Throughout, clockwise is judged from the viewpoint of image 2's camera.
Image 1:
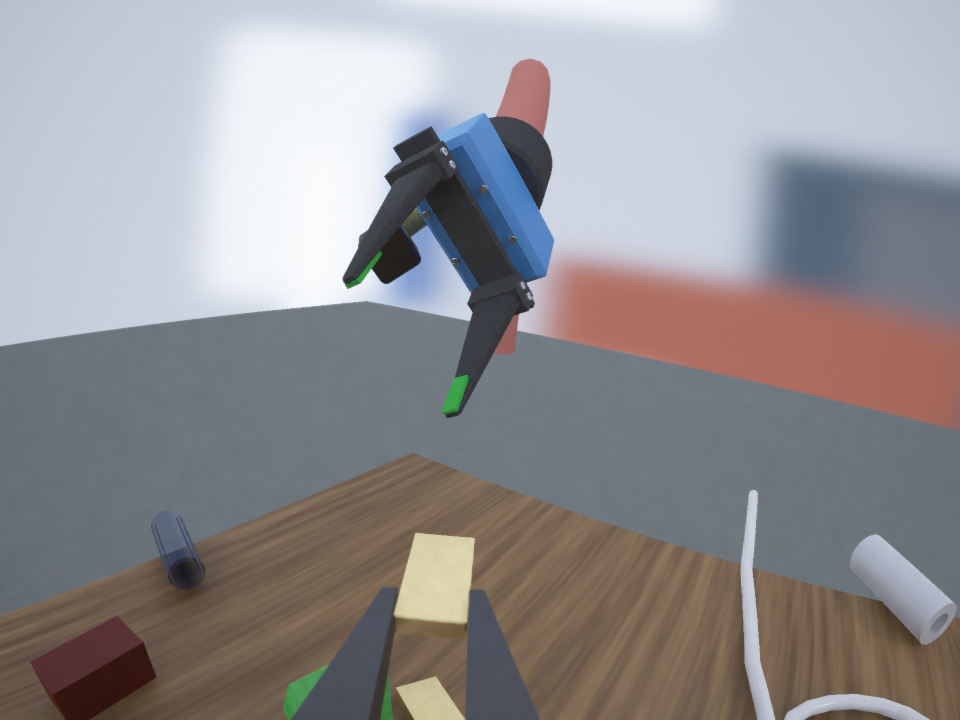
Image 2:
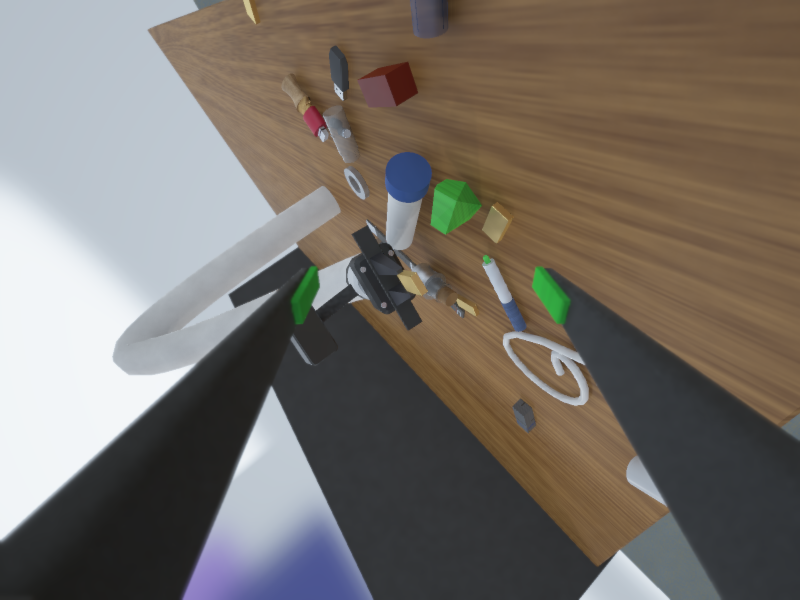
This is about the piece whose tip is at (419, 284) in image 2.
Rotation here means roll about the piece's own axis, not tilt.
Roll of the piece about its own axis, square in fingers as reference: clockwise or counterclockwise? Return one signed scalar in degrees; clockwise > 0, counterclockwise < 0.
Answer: -3.2
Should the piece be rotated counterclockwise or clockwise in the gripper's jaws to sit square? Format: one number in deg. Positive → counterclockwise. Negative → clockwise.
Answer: -3.2
